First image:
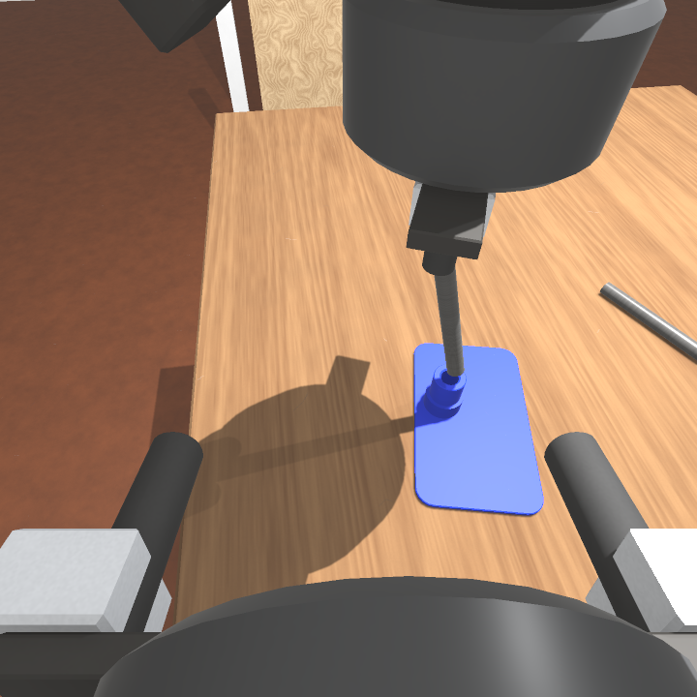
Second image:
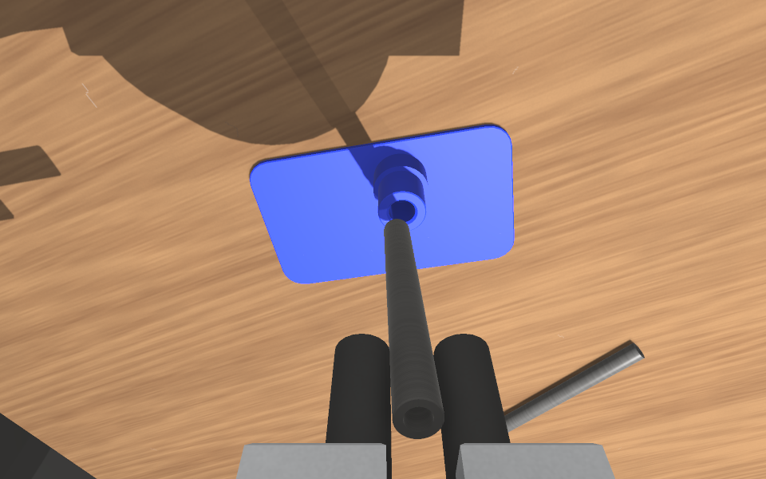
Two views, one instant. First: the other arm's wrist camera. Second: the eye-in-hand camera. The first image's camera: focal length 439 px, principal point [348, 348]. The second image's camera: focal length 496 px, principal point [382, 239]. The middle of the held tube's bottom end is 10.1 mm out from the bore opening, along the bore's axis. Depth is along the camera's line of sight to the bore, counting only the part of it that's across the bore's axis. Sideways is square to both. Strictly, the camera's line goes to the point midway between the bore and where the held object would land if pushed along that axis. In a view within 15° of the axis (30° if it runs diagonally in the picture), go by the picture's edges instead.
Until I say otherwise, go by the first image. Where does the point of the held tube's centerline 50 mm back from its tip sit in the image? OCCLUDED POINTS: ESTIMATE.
[448, 301]
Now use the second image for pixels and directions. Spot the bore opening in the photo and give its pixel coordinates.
[402, 212]
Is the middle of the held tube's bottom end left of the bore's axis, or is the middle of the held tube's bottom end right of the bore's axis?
Left
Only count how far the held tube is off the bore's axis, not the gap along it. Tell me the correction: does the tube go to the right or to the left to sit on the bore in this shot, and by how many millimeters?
To the right, 2 millimeters
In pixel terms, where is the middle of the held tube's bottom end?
[396, 231]
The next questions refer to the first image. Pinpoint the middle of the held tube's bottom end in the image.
[455, 369]
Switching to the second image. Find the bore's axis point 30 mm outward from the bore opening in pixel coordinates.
[404, 261]
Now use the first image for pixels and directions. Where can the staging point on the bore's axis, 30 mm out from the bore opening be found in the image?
[461, 343]
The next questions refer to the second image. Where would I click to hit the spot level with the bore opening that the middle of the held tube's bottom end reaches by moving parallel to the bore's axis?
[396, 215]
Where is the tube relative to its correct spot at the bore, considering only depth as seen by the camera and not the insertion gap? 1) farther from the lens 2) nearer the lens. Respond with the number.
1
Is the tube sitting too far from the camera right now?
Yes
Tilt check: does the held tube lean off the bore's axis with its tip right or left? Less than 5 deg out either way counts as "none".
none
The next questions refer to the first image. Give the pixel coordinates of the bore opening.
[450, 376]
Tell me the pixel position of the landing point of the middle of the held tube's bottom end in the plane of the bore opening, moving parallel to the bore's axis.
[452, 380]
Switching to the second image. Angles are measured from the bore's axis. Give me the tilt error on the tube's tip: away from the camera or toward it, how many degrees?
Away from the camera, 15°
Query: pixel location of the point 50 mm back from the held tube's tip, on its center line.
[403, 293]
